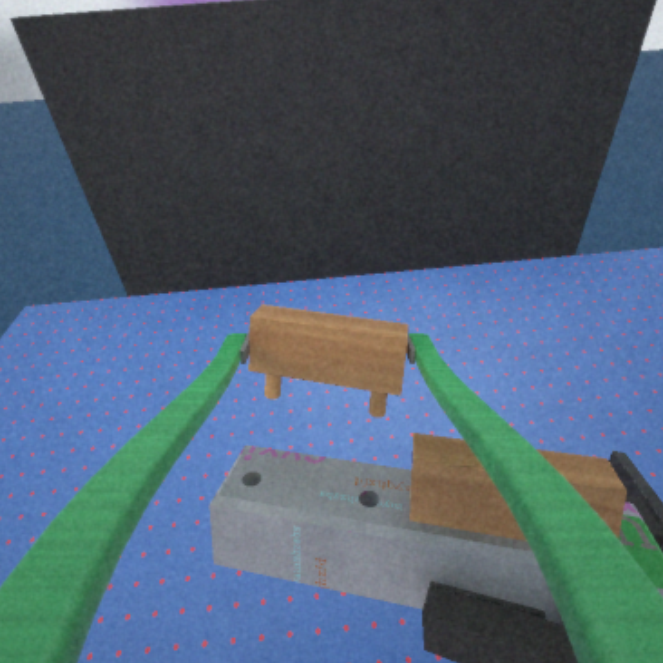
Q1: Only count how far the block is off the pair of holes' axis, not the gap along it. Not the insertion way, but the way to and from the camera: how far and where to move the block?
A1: 22.4 mm closer to the camera
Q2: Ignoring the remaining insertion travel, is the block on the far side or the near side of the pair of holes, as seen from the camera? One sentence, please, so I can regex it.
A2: It is on the far side.
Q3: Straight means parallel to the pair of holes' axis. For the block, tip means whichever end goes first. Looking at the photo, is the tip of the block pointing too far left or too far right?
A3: It's pointing too far left.
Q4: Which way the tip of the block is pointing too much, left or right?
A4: It points too much to the left.
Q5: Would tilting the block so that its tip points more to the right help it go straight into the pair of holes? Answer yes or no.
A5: yes
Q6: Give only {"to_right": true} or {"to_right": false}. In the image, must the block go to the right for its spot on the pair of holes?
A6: {"to_right": false}
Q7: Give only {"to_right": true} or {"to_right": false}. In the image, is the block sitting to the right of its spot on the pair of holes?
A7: {"to_right": true}
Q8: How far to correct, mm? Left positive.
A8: 5.3 mm
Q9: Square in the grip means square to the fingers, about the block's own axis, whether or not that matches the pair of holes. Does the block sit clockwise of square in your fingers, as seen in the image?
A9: Yes
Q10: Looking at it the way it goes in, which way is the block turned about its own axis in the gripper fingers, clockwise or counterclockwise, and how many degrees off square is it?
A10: 11° clockwise
